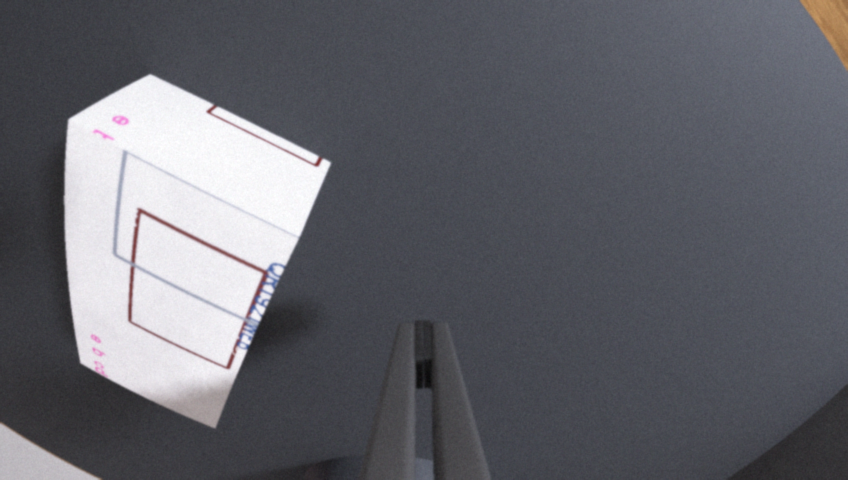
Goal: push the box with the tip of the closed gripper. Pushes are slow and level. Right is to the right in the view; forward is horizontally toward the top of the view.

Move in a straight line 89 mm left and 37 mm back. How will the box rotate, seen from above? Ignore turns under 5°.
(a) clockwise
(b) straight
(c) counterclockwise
a

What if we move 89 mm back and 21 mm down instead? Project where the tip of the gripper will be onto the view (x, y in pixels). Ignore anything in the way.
(422, 418)

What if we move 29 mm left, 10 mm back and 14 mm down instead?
(341, 325)

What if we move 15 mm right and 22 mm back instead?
(466, 375)

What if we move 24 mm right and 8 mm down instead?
(495, 317)

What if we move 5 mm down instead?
(422, 323)

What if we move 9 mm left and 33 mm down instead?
(398, 269)
